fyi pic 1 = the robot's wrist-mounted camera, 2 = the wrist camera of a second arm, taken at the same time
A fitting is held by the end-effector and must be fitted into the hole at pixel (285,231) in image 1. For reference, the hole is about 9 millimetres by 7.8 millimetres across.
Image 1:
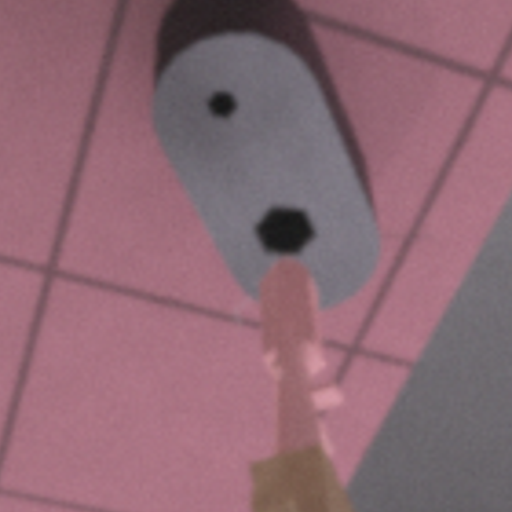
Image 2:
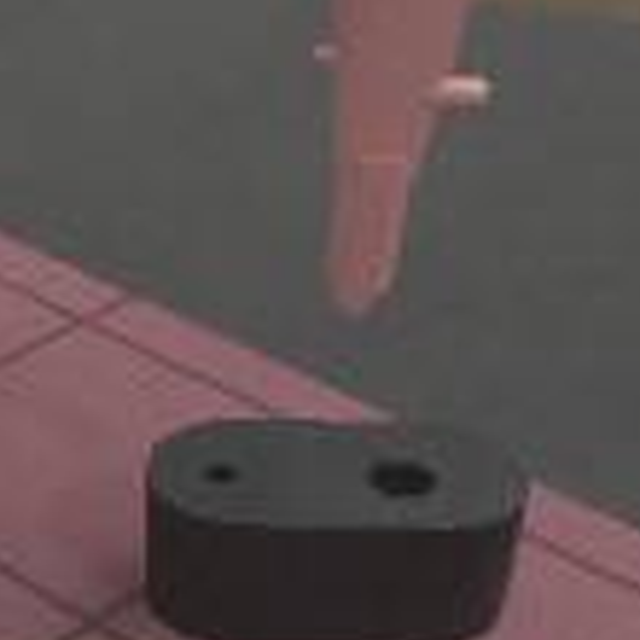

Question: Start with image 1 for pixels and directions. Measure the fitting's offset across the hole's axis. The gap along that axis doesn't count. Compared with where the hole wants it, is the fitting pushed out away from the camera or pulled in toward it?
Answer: Pulled in

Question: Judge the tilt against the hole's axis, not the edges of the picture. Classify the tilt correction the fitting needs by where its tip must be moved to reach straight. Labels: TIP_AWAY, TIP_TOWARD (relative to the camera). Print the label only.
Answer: TIP_AWAY

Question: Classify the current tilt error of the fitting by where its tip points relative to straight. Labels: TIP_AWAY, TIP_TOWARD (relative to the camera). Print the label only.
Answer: TIP_TOWARD
